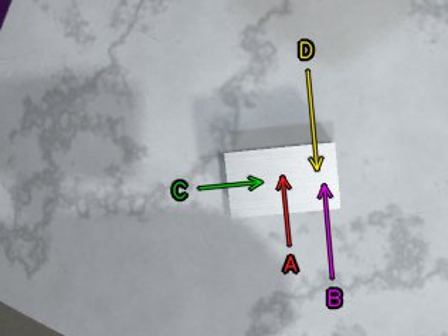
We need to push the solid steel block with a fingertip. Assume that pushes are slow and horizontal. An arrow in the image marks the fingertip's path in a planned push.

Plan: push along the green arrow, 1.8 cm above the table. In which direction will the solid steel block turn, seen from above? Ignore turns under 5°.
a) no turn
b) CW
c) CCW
a
